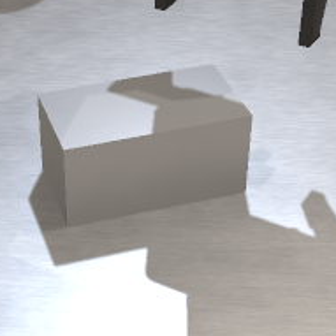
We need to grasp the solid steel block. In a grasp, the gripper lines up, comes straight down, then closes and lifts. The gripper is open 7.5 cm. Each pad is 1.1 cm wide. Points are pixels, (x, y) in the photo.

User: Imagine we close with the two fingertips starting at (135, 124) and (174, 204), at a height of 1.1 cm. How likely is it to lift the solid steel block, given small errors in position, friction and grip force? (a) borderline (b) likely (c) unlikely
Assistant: a
